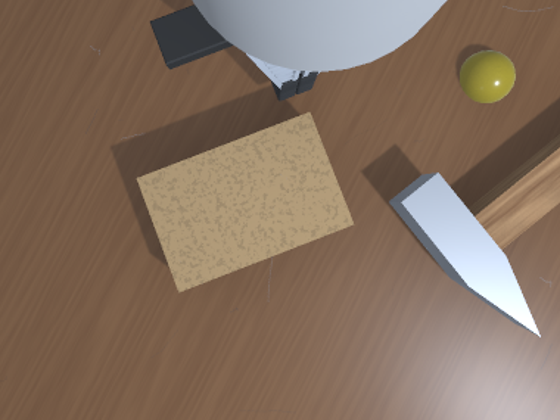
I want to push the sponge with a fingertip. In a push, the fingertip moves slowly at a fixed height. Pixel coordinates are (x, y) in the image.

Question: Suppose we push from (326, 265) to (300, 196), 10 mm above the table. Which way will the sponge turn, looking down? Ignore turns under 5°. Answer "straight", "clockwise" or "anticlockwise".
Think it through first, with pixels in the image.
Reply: In the image, it goes mostly up.
The center of mass is at (246, 201).
The push's line passes right of the center of mass.
Pushing up, right of the center of mass, turns it counterclockwise.
Answer: anticlockwise
